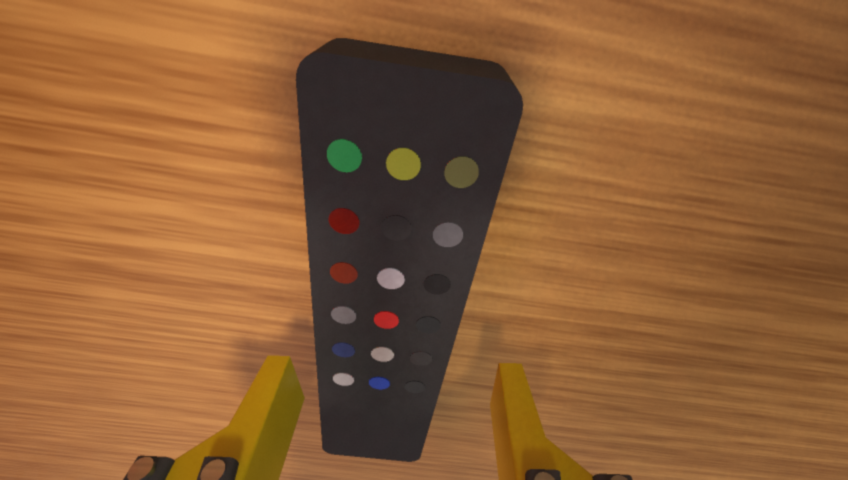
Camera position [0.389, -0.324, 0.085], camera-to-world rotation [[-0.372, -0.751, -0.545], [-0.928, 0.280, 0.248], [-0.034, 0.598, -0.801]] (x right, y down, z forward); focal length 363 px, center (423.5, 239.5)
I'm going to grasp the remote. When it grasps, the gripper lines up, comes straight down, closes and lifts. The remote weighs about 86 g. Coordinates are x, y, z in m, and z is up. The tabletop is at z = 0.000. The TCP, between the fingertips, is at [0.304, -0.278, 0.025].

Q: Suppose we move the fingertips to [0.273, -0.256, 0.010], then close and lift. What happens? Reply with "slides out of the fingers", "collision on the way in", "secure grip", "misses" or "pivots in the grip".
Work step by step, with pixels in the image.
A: Open fingertips: [307, 395] and [454, 400]
Their height above the table: 0.010 m
Way in: clear.
The fingers overlap it by 0.007 m from their tips.
Width at the pads: 0.043 m
Once gripped, the pads press on it about 5° from head-on.
Weight: about 86 g
Center of mass: [386, 324], 0.042 m horizontally from the middle of where it's gripped
The pads can hold that.
Answer: secure grip

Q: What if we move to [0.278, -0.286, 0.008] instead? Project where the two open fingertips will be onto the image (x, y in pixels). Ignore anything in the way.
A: [369, 370] and [527, 375]

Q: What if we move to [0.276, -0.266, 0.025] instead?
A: [313, 429] and [480, 436]
